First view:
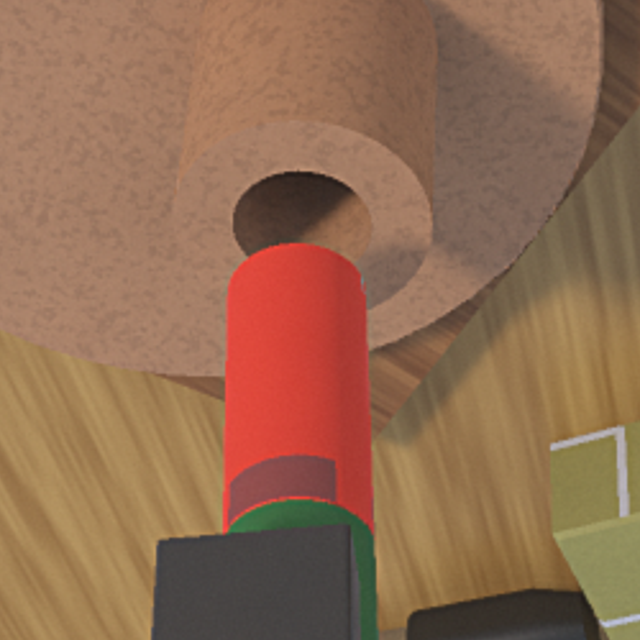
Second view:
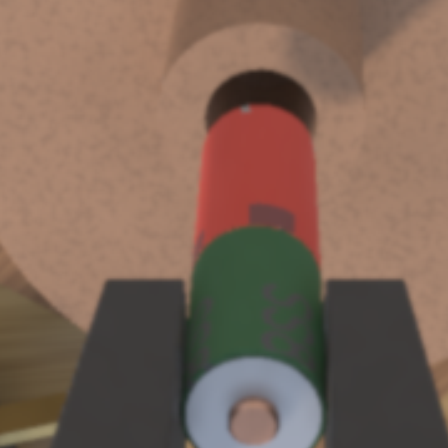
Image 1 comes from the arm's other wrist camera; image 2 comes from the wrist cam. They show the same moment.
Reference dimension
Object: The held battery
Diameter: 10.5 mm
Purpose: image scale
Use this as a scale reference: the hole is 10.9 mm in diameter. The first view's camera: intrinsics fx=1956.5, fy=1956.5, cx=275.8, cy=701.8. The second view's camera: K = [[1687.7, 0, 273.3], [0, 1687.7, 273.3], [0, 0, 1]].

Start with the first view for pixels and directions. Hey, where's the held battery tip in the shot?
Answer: [296, 291]
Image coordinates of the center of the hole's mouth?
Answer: [302, 226]
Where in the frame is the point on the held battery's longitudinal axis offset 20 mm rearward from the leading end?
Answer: [298, 495]
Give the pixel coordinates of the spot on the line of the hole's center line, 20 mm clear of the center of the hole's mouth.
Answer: [285, 415]
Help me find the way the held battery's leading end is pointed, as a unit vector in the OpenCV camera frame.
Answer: [0.00, -0.83, 0.56]
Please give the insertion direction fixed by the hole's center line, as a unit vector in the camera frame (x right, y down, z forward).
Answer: [0.07, -0.82, 0.57]
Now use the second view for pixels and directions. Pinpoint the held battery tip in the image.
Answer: [258, 155]
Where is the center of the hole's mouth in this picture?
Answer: [261, 120]
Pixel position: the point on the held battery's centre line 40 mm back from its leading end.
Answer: [254, 385]
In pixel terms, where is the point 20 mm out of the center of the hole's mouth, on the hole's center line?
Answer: [254, 225]
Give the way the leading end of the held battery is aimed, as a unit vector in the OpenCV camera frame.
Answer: [0.00, -0.47, 0.88]
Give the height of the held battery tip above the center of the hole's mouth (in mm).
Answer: 7.3 mm
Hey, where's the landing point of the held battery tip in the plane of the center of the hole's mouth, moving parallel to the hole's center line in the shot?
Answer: [261, 120]
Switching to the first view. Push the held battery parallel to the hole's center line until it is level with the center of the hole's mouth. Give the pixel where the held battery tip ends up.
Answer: [302, 226]
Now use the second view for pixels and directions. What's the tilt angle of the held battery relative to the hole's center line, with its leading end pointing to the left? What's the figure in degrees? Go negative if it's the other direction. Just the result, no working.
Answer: 1.1
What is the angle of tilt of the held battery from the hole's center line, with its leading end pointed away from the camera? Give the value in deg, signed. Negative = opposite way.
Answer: 3.7
